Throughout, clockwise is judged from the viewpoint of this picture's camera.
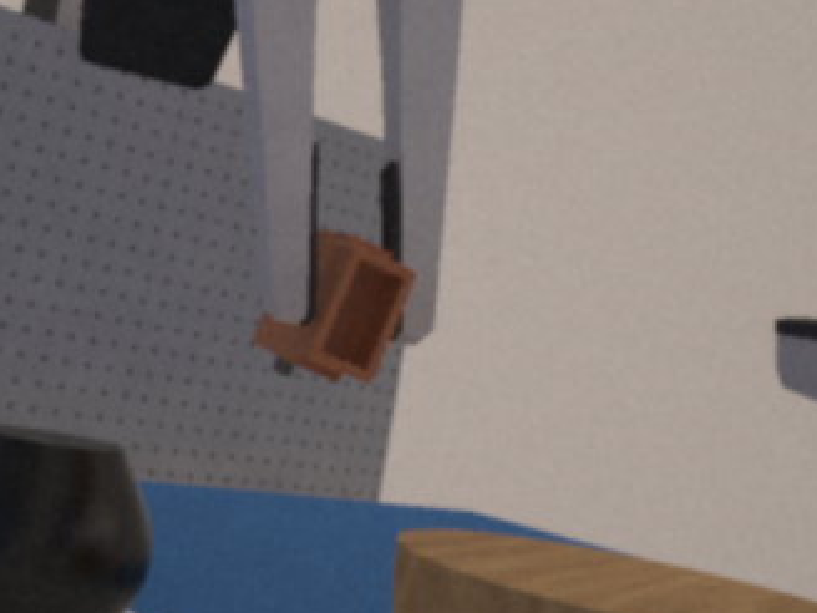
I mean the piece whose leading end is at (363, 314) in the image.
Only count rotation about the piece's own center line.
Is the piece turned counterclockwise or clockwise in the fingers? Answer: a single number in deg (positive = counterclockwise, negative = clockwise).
-12

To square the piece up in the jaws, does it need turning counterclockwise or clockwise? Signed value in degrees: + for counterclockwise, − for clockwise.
12

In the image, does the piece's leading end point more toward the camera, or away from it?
Toward
